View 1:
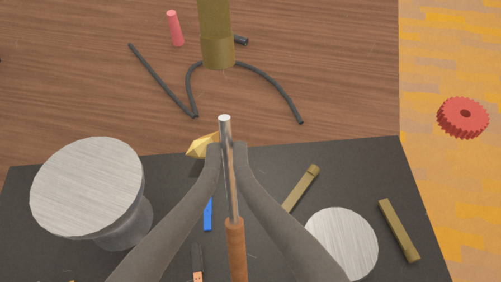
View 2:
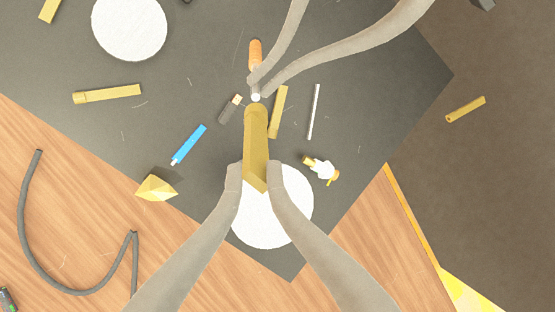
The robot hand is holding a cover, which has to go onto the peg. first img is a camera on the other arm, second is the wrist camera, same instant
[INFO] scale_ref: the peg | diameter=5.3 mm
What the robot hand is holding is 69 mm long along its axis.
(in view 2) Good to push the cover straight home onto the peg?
Yes. It's lined up and straight, so push it straight on.
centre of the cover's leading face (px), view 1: (219, 63)
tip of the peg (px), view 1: (224, 117)
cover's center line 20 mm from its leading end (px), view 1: (214, 10)
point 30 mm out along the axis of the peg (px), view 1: (217, 49)
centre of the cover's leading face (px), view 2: (255, 113)
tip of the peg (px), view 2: (255, 97)
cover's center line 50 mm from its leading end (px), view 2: (256, 158)
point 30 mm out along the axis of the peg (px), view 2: (255, 117)
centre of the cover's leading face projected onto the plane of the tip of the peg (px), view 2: (255, 97)
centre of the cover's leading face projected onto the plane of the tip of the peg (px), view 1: (224, 117)
